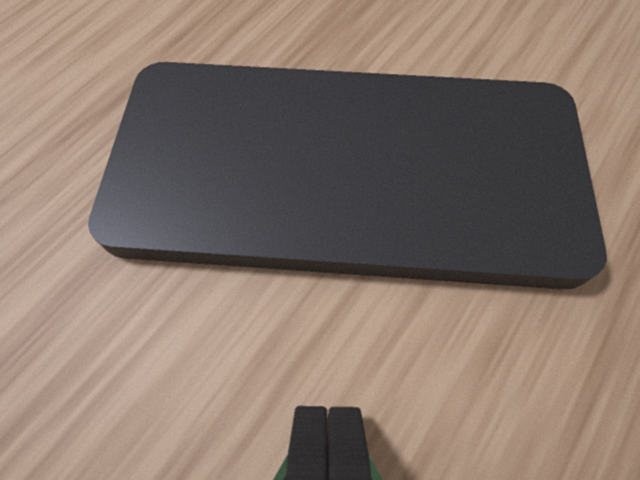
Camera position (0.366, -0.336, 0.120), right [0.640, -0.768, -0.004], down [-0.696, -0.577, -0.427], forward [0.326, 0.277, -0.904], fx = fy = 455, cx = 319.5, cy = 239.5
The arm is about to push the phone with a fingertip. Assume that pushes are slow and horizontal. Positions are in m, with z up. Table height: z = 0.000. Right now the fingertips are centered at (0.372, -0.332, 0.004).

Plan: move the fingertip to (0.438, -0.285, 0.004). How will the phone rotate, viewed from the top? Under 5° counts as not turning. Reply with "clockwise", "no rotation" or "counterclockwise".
no rotation
